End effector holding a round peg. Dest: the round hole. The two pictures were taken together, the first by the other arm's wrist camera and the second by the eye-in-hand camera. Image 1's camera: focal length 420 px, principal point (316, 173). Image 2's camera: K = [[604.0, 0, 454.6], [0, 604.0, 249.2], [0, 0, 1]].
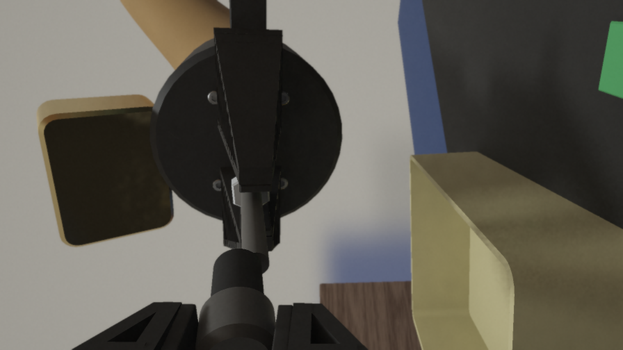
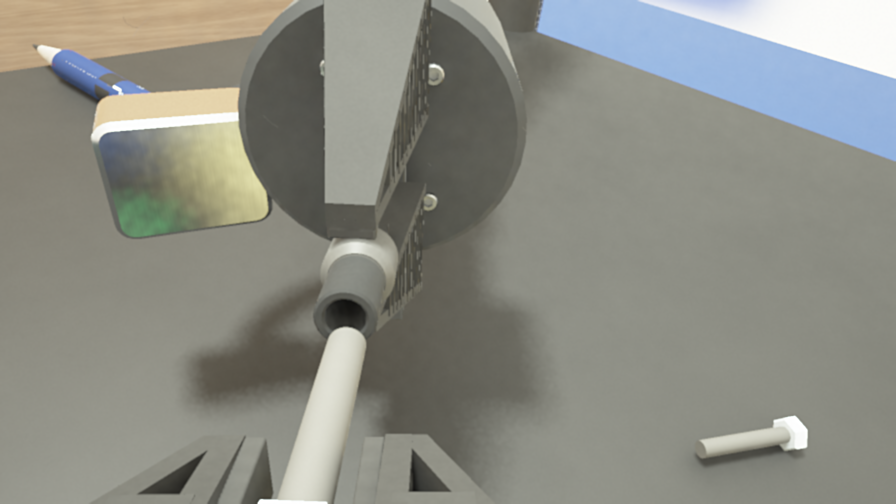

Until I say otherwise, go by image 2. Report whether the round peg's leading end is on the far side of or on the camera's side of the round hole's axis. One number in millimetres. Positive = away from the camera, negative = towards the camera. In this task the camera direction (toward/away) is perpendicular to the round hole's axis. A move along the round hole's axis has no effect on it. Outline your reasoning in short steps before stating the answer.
Image 2: tip at (346, 344), round hole at (345, 318)
Image 1: tip at (255, 264), round hole at (237, 267)
Let g be the gap along the axis, d the offset away from image 2's camera, and s the offset to the right in image 2
s ≈ 1.2 mm
In image 2 it looks 3.4 mm out along the axis: 0.51 g + 0.86 d - 0.01 s = 3.4
In image 1 it looks 3.6 mm across the axis (right is positive): 0.95 d + 0.32 s = 3.6
Solving: g = 1.0 mm, d = 3.4 mm
Answer: 3.4
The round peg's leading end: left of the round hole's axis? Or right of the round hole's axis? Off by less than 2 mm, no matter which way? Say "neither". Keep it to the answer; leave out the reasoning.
neither
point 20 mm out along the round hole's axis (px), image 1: (237, 219)
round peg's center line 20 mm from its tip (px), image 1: (252, 217)
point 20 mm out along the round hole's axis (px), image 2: (319, 405)
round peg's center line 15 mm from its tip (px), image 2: (329, 408)
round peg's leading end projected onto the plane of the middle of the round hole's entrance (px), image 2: (348, 340)
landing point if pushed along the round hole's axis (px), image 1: (255, 267)
